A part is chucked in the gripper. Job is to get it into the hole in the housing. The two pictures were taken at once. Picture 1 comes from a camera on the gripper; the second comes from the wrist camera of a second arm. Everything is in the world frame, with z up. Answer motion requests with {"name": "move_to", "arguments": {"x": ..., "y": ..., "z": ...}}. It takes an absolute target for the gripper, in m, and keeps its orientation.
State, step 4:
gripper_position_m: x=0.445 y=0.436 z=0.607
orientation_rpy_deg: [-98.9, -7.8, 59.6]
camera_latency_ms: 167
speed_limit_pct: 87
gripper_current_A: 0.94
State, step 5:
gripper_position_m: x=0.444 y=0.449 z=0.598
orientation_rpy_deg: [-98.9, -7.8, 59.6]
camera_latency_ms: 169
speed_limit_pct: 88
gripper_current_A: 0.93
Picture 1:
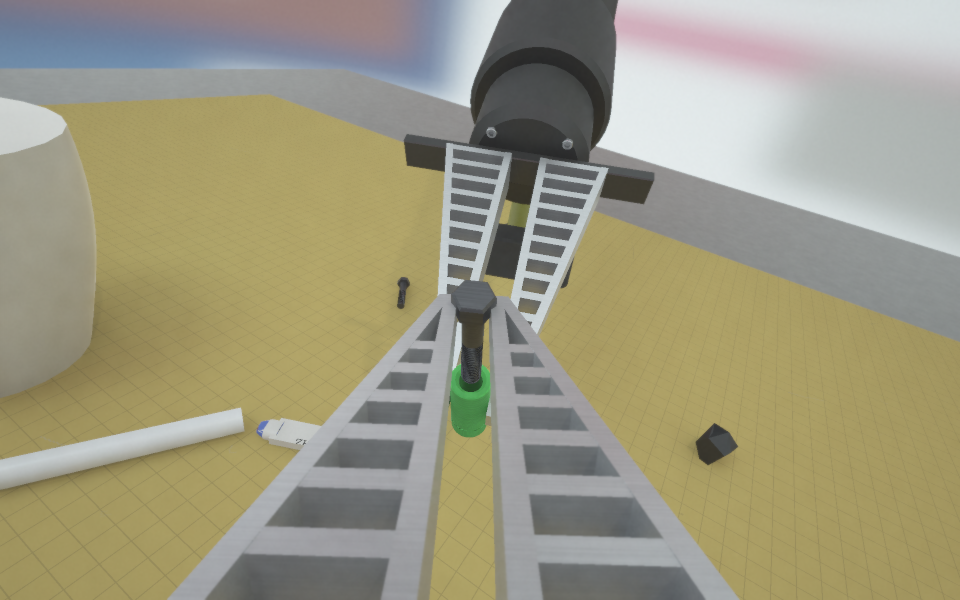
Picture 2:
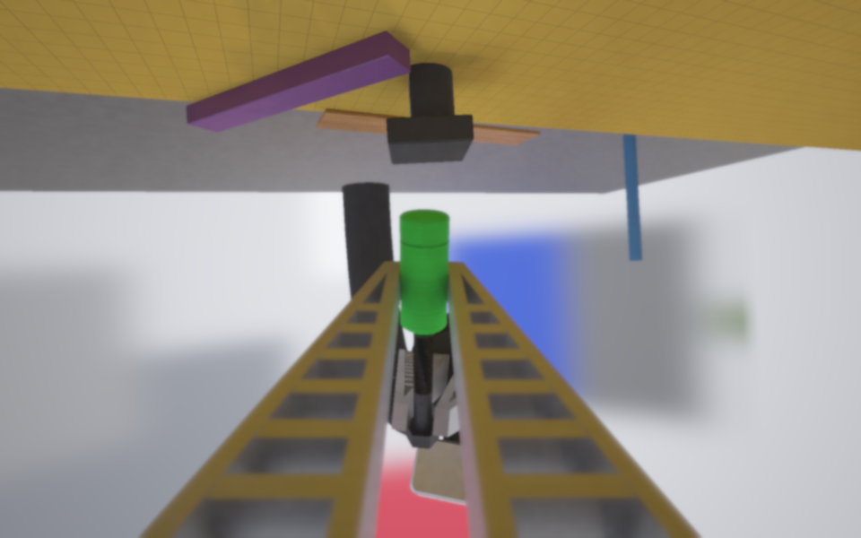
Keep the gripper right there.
{"name": "move_to", "arguments": {"x": 0.444, "y": 0.449, "z": 0.598}}
